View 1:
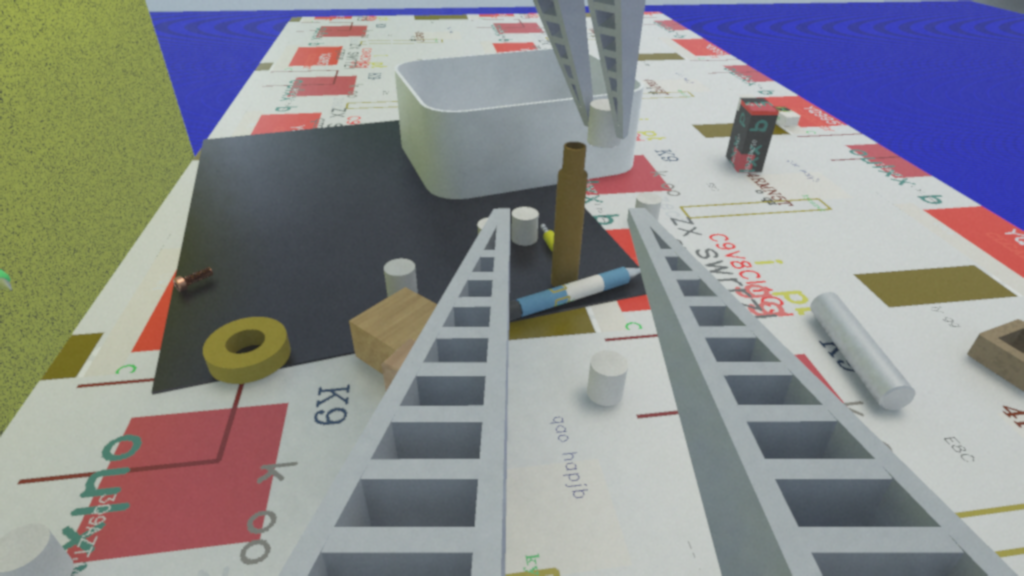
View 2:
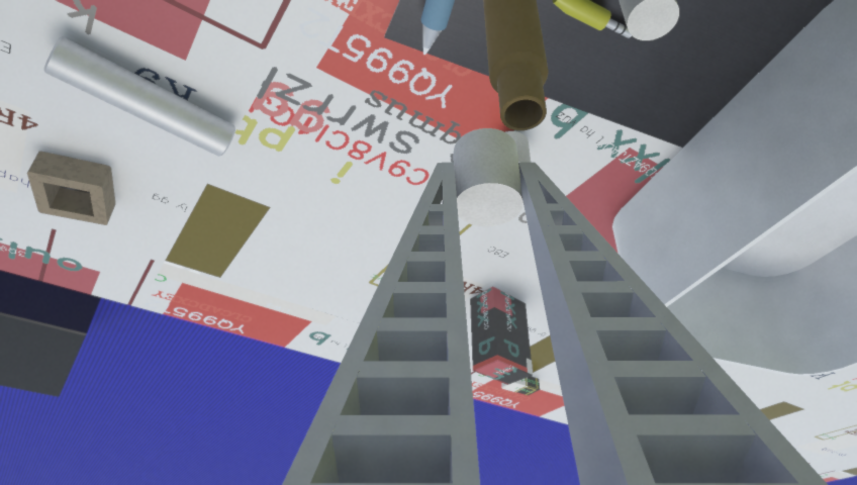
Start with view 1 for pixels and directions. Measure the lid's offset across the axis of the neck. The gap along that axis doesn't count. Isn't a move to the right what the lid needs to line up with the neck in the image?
No

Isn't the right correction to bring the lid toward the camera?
Yes

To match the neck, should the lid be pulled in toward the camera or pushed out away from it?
Pulled in
